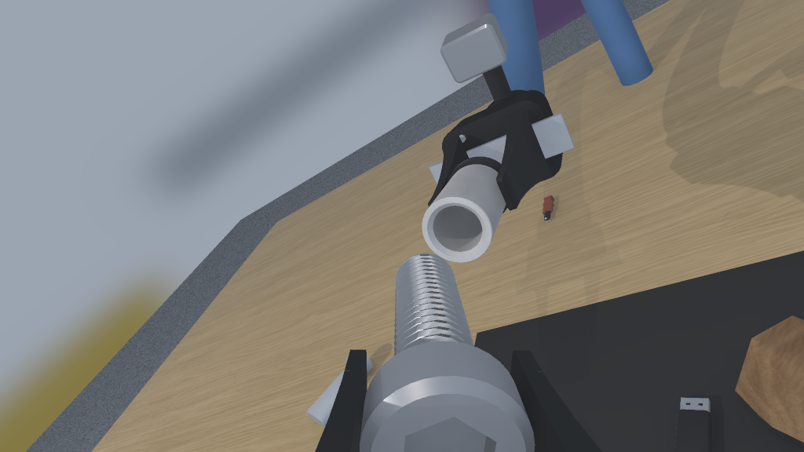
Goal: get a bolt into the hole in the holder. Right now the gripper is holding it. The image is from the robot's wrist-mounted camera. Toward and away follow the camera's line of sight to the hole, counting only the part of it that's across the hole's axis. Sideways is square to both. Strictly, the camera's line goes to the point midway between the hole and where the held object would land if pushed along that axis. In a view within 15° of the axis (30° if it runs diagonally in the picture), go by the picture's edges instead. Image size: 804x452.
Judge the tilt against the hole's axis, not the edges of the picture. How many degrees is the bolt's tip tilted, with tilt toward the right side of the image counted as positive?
-14°

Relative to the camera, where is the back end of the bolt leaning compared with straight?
Toward the camera

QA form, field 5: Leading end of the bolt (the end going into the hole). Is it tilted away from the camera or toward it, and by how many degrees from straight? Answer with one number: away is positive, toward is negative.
16°

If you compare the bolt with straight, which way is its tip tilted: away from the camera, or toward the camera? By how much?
Away from the camera, 16 degrees

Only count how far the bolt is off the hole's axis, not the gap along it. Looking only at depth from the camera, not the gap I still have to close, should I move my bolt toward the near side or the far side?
Toward the far side.

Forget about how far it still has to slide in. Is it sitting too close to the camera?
Yes
